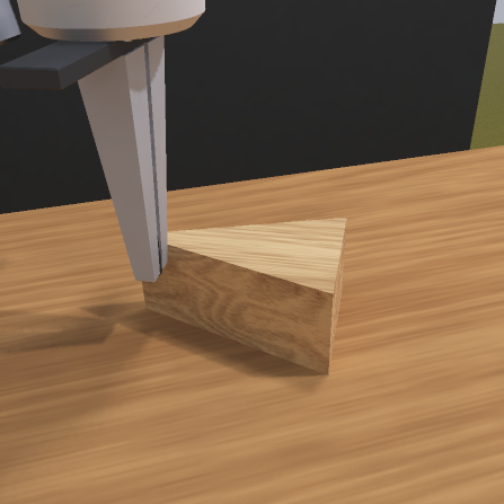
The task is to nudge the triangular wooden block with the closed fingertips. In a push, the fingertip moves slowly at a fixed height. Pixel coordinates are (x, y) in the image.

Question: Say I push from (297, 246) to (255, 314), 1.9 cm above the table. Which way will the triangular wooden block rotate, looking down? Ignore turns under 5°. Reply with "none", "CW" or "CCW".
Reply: CW
